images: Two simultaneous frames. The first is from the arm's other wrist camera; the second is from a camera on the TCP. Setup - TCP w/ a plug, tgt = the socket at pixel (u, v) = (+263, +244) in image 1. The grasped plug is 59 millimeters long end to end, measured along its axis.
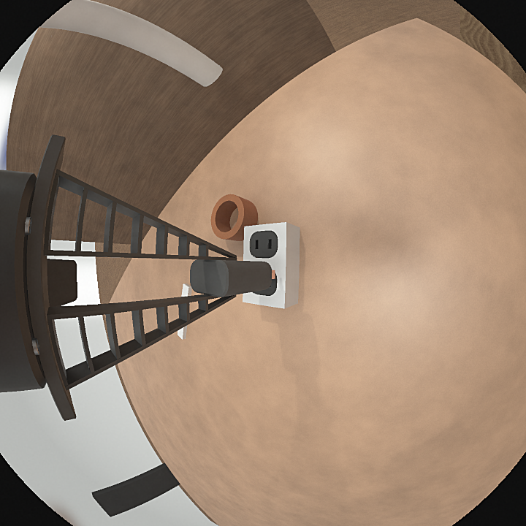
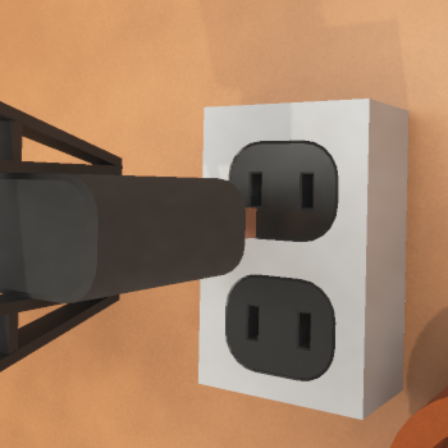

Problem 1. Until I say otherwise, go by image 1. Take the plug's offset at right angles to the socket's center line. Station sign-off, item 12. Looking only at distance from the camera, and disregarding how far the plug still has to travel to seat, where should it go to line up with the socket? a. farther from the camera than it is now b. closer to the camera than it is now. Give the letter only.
a
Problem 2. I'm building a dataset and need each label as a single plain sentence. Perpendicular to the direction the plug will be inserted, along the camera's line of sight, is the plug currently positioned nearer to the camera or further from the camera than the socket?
It is positioned nearer to the camera.
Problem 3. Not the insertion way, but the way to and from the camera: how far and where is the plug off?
10 mm too close to the camera
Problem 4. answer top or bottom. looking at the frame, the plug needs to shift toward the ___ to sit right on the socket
top
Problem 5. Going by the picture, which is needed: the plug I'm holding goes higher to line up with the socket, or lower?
higher
